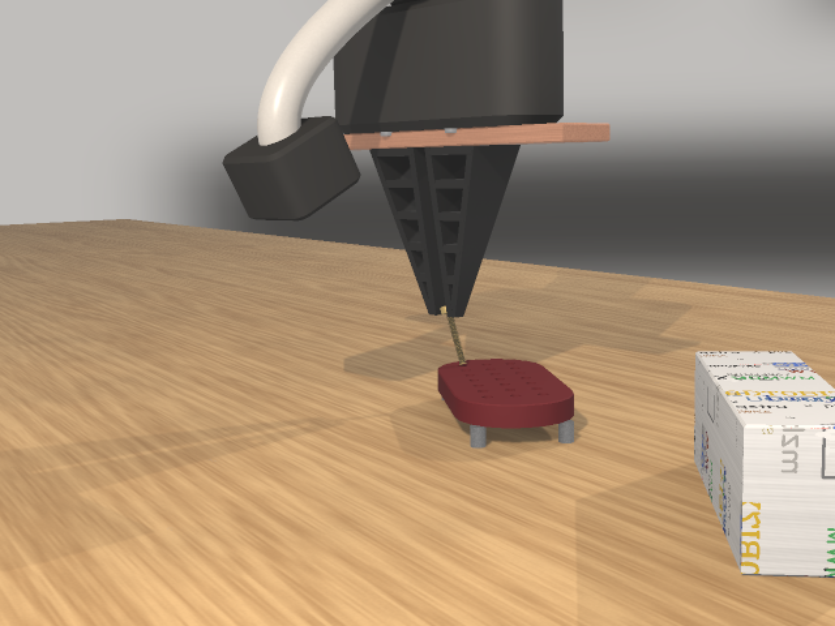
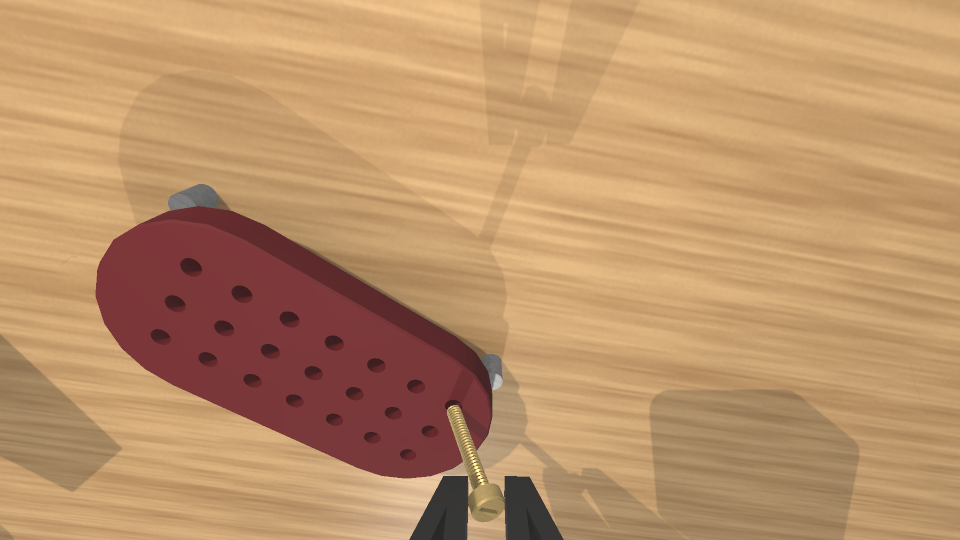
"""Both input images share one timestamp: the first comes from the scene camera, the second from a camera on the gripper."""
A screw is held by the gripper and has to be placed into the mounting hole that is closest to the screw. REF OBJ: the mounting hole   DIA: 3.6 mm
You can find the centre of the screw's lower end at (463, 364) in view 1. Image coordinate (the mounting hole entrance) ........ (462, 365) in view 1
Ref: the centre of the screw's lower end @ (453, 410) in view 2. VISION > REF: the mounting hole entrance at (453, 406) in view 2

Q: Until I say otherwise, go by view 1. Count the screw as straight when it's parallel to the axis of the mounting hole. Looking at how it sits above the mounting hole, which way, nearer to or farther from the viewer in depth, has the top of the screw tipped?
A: Away from the viewer

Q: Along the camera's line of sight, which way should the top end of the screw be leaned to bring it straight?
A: Toward the camera

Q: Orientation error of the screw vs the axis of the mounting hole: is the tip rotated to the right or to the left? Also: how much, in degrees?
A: right, 14 degrees

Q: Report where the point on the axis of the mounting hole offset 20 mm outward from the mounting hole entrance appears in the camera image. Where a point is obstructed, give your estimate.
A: (461, 312)

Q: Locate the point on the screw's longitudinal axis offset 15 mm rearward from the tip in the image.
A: (452, 325)

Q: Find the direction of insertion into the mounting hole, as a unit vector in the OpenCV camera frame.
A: [0.02, 0.99, 0.14]

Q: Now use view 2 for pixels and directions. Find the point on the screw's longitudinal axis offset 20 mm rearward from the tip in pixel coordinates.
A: (484, 496)

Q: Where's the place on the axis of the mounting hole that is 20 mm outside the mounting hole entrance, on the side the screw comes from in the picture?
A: (444, 499)

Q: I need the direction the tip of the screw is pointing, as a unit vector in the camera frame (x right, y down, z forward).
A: [-0.31, -0.40, 0.86]

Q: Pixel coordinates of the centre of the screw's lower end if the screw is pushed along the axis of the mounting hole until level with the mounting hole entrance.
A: (453, 408)

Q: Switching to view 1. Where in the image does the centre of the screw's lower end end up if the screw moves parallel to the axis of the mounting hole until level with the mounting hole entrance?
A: (463, 365)

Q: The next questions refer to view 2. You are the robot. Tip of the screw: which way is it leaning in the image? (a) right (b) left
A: b

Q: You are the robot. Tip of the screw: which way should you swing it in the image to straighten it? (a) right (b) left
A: a

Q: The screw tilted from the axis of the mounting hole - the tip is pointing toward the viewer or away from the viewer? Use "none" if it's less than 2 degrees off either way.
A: away

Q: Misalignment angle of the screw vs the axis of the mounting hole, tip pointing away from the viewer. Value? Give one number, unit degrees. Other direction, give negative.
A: 4

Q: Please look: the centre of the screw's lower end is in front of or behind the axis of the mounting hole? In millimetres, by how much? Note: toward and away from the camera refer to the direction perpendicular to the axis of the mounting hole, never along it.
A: behind, 0.4 mm

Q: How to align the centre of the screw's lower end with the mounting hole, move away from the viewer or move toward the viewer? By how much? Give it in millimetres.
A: toward, 0.4 mm
